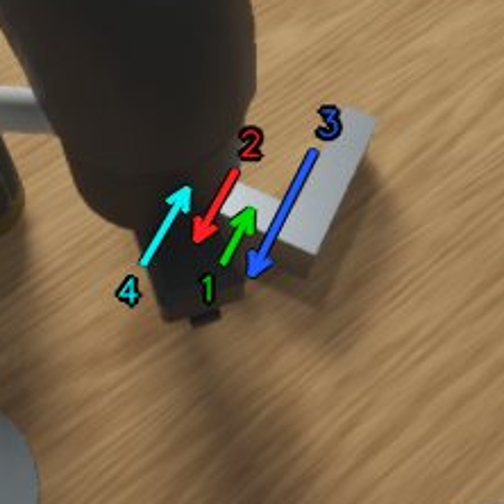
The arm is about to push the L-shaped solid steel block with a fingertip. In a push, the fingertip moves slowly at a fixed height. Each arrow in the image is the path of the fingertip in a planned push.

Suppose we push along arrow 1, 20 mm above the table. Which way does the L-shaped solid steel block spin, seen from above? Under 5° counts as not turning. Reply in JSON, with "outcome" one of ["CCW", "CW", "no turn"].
{"outcome": "CW"}
